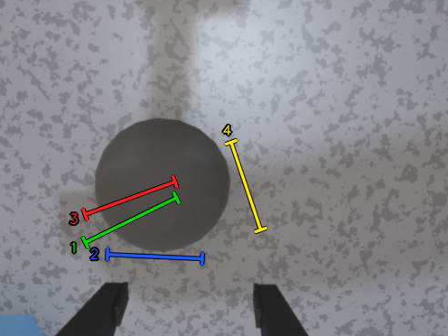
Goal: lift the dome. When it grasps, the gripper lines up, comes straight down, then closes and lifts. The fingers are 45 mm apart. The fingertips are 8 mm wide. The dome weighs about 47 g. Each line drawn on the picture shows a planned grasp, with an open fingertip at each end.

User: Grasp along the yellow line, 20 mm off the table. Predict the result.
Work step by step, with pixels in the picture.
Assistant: Open fingertips: (231, 142) and (260, 229)
Way in: clear.
Between the pads: nothing. They close 10 mm to the side of it.
Answer: The fingers miss it, and close on air.
